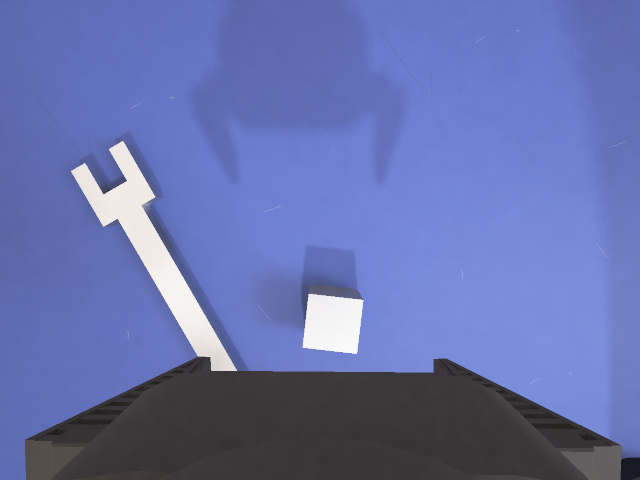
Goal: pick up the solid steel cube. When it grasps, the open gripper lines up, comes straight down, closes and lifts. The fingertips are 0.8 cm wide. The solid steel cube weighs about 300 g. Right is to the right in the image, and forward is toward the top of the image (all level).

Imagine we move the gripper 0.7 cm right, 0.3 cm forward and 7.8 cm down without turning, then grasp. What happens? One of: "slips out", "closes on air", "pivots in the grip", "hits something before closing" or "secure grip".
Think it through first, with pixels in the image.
Open fingertips: [262, 309] and [404, 310]
Their height above the table: 2.8 cm
Way in: clear.
The fingers overlap it by 0.6 cm from their tips.
Width at the pads: 3.4 cm
Once gripped, the pads press on it about 5° from head-on.
Weight: about 300 g
Center of mass: [332, 316], 0.7 cm horizontally from the middle of where it's gripped
The pads can hold that.
Answer: secure grip

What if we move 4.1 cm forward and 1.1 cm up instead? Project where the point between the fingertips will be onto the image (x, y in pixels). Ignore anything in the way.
[321, 270]

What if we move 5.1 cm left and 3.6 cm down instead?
[223, 337]
